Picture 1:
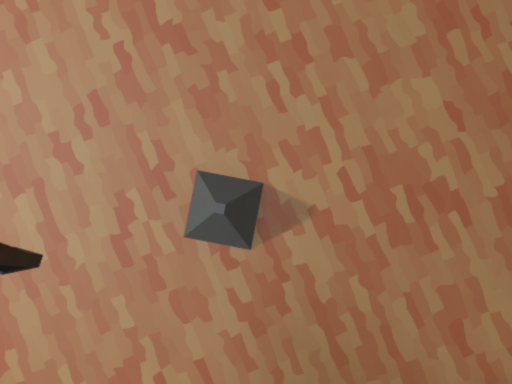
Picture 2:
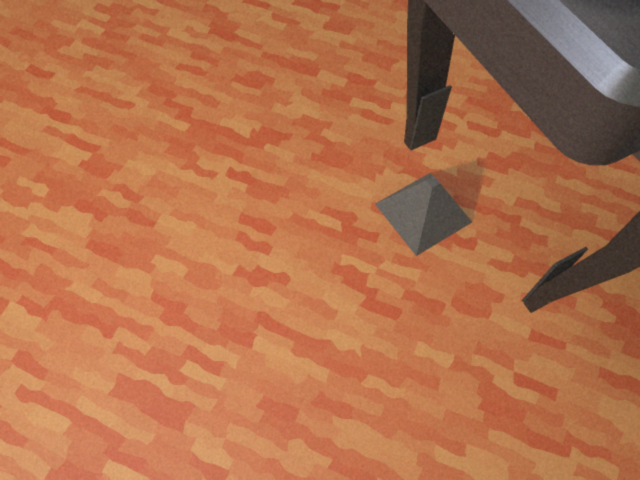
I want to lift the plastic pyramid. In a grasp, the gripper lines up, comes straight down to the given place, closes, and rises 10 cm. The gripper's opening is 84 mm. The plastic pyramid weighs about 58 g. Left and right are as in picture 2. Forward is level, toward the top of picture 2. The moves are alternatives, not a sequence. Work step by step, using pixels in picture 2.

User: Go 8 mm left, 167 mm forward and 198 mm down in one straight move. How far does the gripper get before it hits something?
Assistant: Path of the gripper's tip: [475, 213] to [387, 164]
Height above the table: 197 mm to 0 mm
After 212 mm, a finger hits the plastic pyramid at [427, 206].
Answer: About 212 mm

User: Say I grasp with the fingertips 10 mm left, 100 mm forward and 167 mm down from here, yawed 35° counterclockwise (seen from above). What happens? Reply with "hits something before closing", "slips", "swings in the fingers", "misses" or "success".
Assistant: Open fingertips: [346, 191] and [443, 232]
Their height above the table: 30 mm
Way in: clear.
Between the pads: nothing. They close 3 mm to the side of it.
Answer: misses
